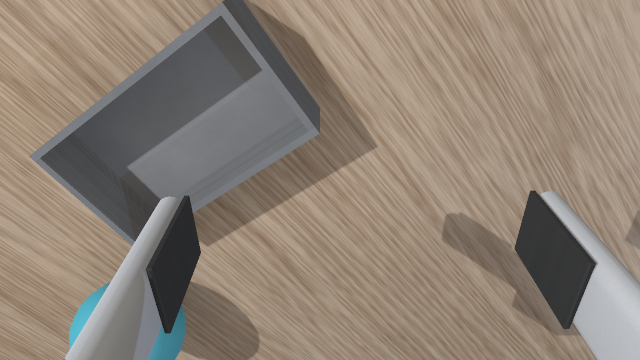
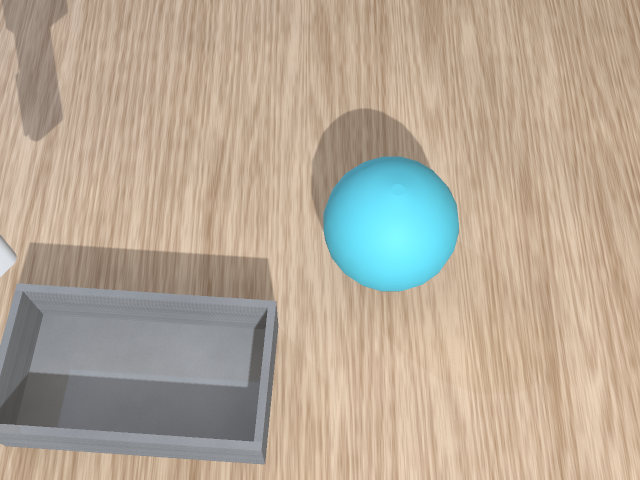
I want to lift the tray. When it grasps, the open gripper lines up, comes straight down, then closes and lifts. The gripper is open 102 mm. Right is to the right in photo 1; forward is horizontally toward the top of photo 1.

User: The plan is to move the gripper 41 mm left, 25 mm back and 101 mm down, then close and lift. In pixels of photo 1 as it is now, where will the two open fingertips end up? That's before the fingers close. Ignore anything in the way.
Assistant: (175, 152) and (361, 149)

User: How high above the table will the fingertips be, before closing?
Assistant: 29 mm

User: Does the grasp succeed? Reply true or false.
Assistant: true
